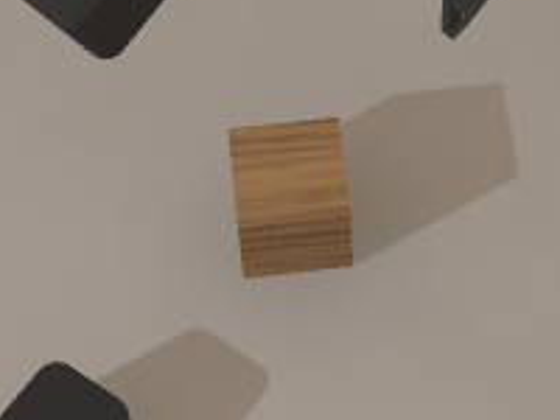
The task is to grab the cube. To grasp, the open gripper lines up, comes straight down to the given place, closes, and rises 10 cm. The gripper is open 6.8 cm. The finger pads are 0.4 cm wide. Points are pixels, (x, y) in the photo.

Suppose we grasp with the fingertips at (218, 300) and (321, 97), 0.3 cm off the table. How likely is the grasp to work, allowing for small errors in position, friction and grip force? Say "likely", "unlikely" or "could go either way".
could go either way
